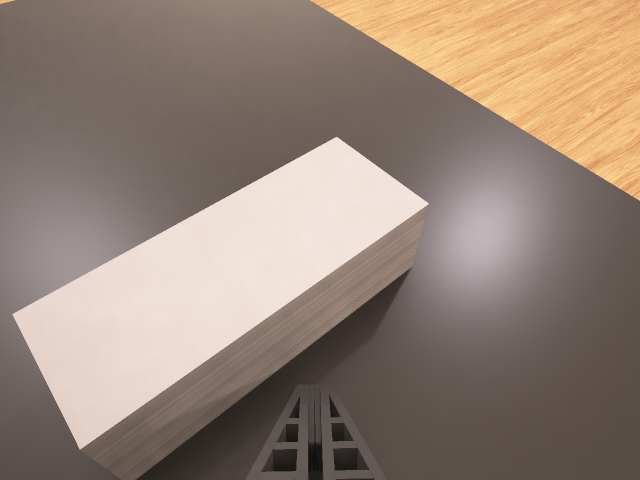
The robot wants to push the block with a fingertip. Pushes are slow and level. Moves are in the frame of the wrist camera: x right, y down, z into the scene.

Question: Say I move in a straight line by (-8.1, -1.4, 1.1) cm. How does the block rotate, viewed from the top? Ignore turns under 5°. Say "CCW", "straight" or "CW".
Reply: CW
